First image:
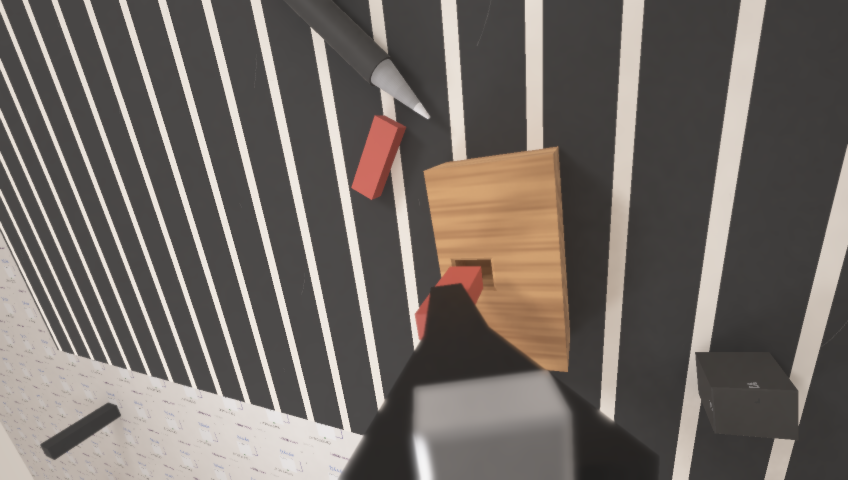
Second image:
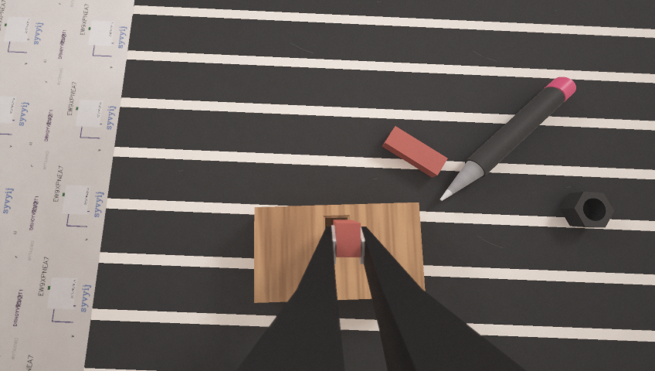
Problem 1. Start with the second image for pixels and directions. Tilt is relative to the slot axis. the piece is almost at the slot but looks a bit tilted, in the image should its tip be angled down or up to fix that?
its tip should be angled down.
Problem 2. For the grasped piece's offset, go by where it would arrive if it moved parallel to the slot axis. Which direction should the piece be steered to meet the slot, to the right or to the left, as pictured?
It should be steered to the left.
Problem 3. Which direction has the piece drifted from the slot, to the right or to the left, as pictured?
It has drifted to the right.
